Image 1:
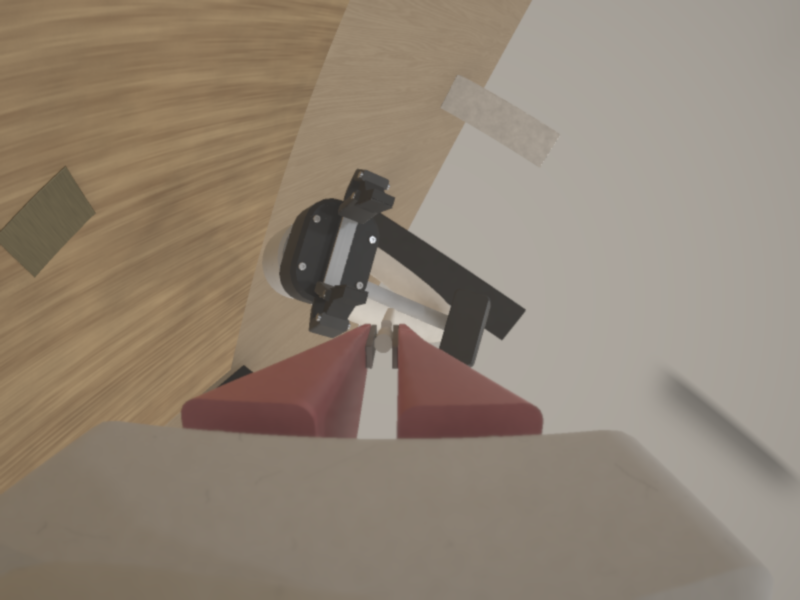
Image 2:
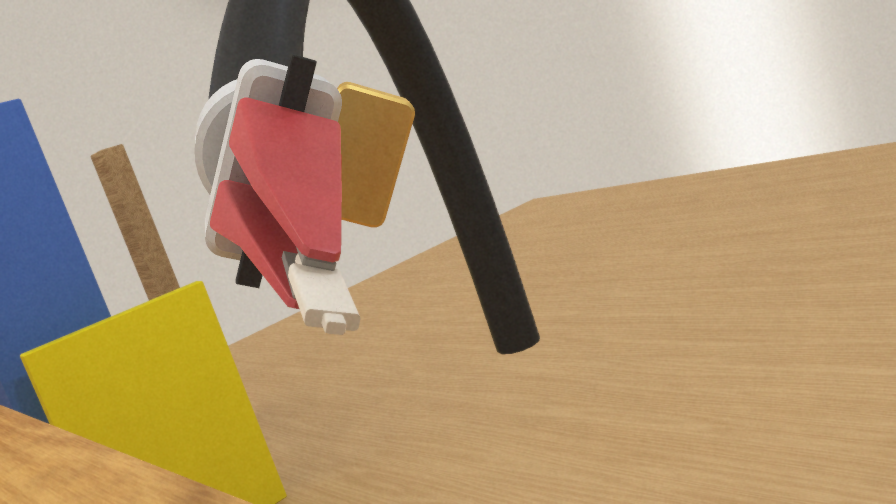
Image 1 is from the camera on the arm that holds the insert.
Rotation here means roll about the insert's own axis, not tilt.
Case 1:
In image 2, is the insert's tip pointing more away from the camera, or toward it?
toward

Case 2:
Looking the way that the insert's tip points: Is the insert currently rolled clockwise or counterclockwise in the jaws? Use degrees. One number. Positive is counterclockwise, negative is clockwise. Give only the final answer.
-4.9
